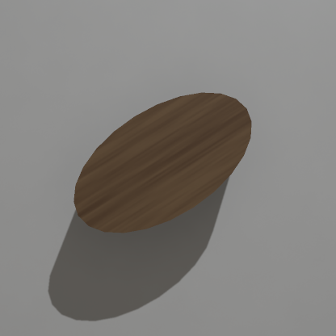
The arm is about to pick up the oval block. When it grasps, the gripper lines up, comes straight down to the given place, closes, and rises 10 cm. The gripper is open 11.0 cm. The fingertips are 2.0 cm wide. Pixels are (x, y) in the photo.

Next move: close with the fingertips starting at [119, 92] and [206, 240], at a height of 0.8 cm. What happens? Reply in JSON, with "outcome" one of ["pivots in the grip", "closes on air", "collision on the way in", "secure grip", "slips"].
{"outcome": "secure grip"}
